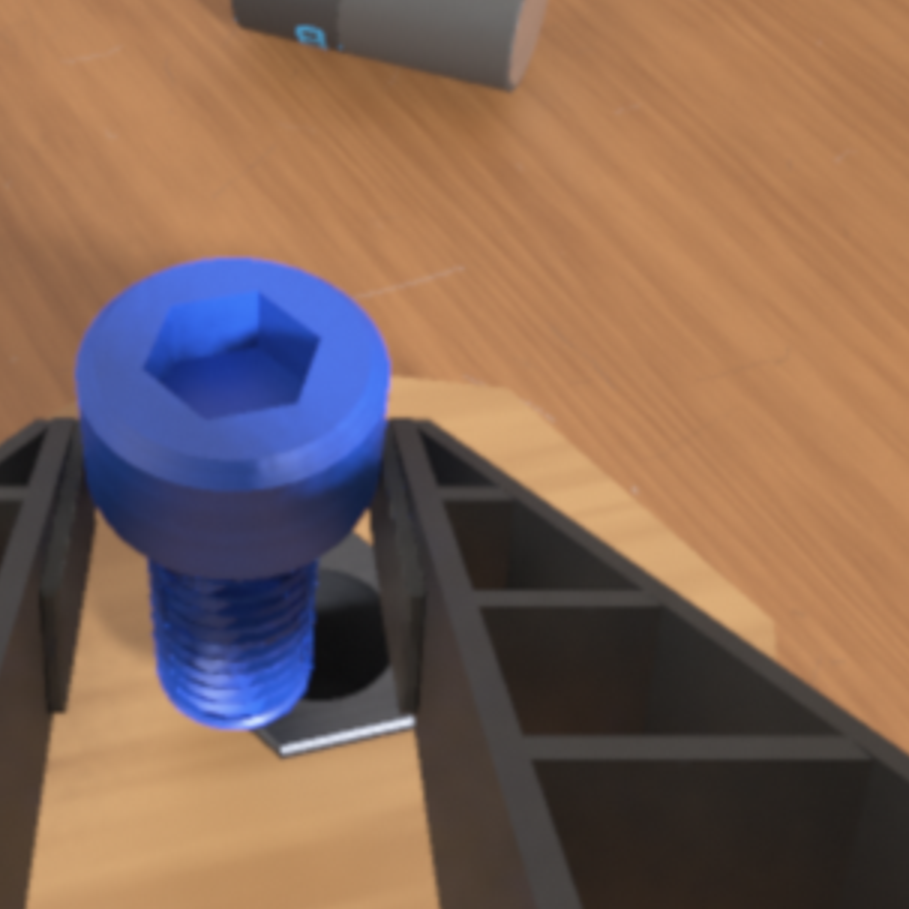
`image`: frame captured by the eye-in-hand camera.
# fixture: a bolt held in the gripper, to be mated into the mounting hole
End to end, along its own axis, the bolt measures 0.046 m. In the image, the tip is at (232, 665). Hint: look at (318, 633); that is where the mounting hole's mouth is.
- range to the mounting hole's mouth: 16.6 cm
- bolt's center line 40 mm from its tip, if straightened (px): (220, 402)
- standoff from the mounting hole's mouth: 5.1 mm
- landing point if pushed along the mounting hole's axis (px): (233, 691)
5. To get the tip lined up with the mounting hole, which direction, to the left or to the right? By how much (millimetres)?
right, 8.9 mm
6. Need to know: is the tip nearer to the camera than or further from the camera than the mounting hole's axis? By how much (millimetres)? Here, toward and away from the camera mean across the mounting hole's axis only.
nearer, 7.2 mm
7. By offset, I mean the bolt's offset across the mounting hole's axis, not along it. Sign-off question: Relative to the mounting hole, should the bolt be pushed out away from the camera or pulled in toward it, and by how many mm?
Out away from the camera, 7.2 mm
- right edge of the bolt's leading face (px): (304, 666)
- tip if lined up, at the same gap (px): (319, 606)
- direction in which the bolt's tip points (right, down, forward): [0.00, 0.61, 0.79]
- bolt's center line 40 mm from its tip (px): (232, 402)
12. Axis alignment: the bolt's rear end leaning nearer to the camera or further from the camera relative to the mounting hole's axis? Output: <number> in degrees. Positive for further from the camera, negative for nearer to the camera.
0
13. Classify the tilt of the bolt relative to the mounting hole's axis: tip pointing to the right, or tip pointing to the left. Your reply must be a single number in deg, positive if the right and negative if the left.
-1
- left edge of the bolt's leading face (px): (161, 664)
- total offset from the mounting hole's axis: 11.4 mm
